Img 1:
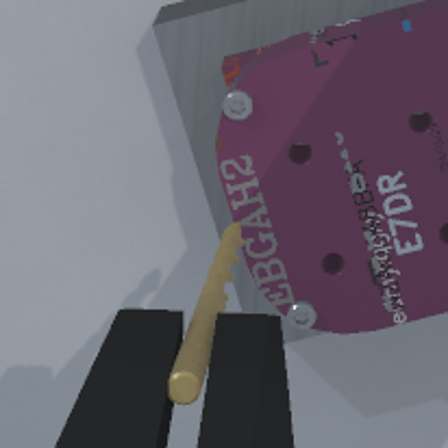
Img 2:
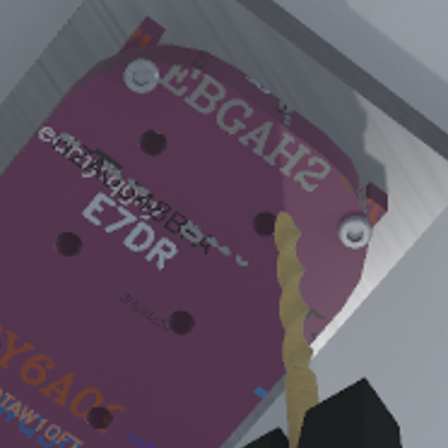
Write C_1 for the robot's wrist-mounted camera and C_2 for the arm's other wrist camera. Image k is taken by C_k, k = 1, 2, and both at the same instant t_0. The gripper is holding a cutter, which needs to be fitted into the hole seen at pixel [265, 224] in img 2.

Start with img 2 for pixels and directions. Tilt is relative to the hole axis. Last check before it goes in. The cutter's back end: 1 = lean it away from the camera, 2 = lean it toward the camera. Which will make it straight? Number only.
2
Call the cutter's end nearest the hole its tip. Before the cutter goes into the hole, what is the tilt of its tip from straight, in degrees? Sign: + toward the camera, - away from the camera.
+5°
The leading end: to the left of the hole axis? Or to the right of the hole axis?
right
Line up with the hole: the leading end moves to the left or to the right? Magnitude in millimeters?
left, 2.4 mm
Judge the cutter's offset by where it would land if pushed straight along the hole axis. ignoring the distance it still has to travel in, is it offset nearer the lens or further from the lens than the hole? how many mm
nearer the lens, 8.7 mm
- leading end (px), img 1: [235, 233]
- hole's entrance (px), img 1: [300, 153]
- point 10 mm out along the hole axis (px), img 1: [299, 179]
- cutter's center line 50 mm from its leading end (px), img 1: [189, 370]
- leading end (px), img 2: [286, 221]
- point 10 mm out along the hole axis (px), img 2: [258, 257]
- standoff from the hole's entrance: 18.0 mm
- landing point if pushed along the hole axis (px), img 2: [297, 164]
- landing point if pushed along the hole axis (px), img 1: [243, 181]
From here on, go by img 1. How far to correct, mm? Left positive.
-7.6 mm
